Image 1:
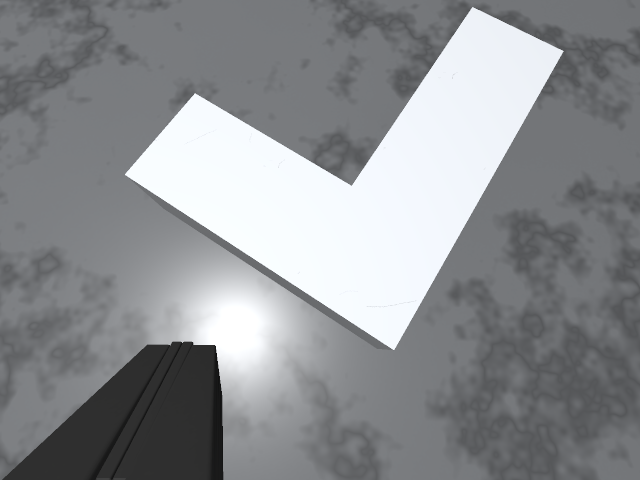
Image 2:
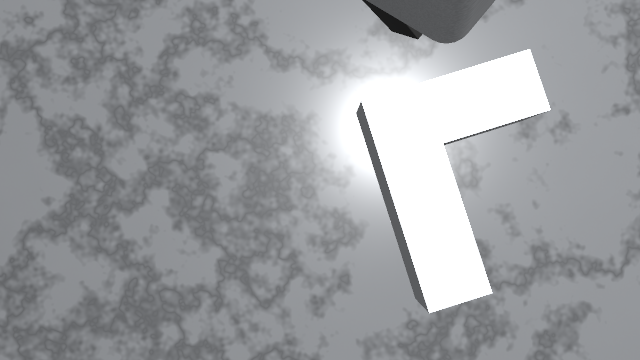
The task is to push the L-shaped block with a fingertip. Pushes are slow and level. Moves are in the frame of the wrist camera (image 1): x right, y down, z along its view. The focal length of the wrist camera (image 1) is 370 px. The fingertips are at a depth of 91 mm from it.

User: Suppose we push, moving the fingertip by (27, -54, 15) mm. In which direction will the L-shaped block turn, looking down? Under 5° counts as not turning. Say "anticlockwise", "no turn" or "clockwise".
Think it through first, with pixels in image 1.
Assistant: The push goes from (187, 367) to (300, 159).
In image 1, it goes mostly up.
The center of mass is at (365, 183). Projected to the push's height, it's at (363, 191).
The push's line passes left of the center of mass.
Pushing up, left of the center of mass, turns it clockwise.
Answer: clockwise
